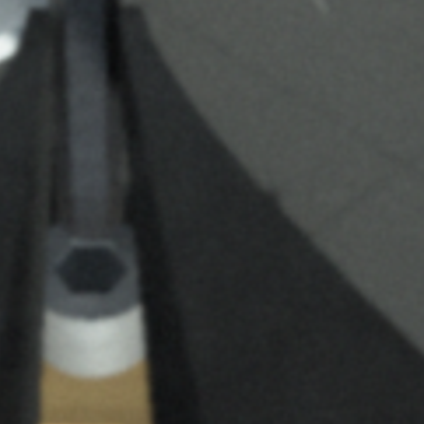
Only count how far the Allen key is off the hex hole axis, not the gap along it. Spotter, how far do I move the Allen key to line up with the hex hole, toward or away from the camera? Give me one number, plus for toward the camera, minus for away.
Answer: +4 mm

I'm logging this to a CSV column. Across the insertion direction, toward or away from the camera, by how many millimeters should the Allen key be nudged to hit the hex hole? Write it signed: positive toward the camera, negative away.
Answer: 4

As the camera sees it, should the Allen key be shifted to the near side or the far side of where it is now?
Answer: the near side
